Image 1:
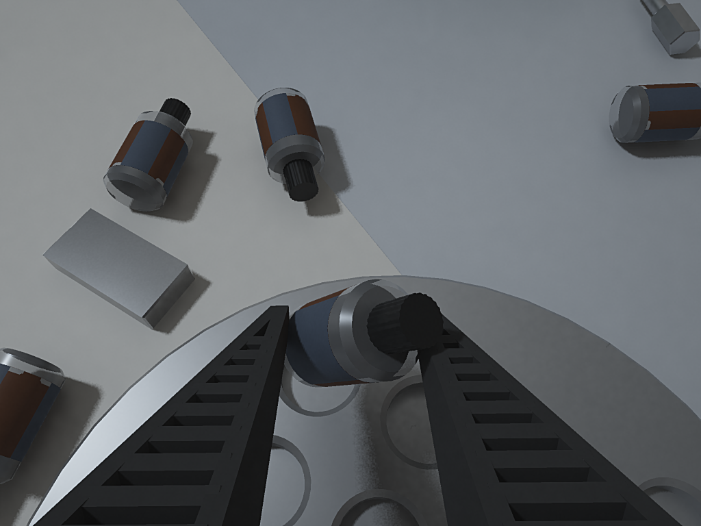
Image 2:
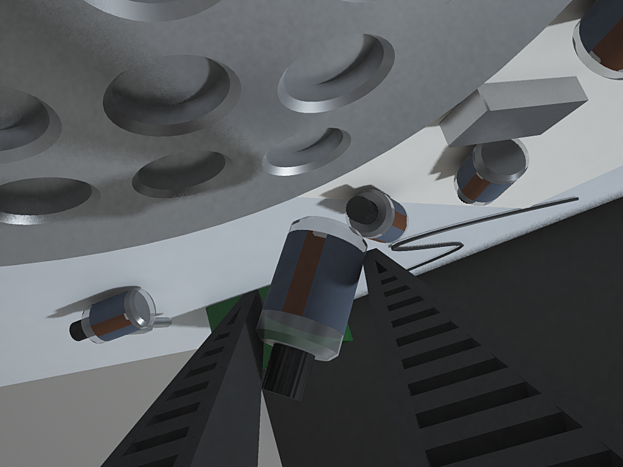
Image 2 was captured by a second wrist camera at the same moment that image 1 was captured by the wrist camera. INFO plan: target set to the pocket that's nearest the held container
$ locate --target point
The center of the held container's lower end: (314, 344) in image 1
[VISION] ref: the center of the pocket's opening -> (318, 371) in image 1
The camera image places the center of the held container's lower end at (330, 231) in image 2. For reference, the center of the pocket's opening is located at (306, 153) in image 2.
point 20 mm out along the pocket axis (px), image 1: (314, 349)
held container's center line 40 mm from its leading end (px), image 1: (399, 325)
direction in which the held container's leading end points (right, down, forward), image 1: [-0.52, 0.23, 0.82]
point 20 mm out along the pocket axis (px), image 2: (326, 211)
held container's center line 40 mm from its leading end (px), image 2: (289, 365)
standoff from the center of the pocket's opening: 26 mm
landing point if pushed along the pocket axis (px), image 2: (304, 152)
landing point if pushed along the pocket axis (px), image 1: (319, 374)
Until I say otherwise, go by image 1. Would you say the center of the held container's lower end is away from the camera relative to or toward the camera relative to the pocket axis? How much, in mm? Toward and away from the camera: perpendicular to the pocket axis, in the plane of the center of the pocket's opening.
toward, 1 mm
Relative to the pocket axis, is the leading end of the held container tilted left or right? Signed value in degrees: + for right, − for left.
-28
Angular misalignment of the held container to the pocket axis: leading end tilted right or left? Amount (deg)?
left, 28 degrees
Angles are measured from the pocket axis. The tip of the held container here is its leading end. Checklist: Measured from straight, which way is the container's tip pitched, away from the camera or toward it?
The tip is pitched 20° away from the camera.
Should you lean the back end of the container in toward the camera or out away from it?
away
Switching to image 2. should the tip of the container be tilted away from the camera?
no
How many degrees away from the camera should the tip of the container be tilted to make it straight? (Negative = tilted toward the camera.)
-10°
